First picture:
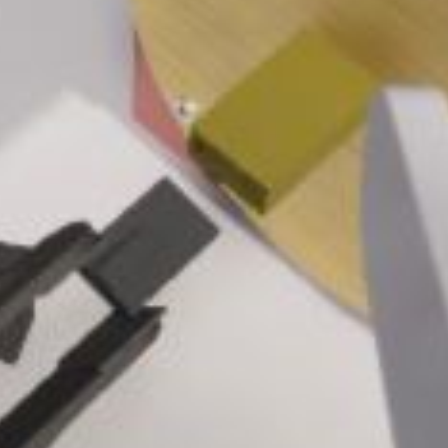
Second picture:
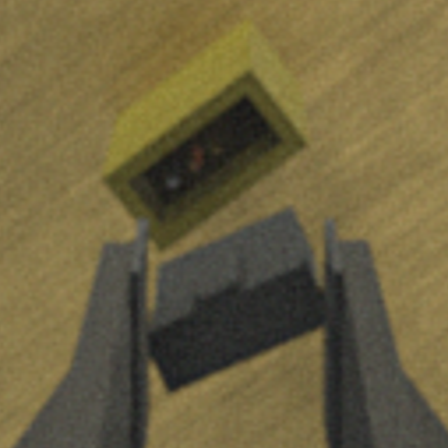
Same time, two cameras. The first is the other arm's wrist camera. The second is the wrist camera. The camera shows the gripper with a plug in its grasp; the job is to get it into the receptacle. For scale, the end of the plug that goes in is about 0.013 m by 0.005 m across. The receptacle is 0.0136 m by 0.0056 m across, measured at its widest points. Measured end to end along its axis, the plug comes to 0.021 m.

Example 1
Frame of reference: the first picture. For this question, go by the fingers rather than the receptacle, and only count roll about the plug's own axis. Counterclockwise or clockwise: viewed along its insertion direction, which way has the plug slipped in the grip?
It has slipped counterclockwise in the grip.
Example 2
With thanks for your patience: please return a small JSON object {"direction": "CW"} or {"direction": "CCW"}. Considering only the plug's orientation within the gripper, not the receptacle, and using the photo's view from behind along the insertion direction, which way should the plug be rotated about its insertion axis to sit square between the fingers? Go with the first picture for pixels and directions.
{"direction": "CW"}
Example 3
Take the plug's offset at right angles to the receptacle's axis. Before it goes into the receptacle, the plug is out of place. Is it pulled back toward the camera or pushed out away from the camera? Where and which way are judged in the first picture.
Pushed out
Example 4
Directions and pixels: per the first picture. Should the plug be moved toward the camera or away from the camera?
toward the camera
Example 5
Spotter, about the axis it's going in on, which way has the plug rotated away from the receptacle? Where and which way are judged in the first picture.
Clockwise
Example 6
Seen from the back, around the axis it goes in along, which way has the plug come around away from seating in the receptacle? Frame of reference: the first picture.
Clockwise
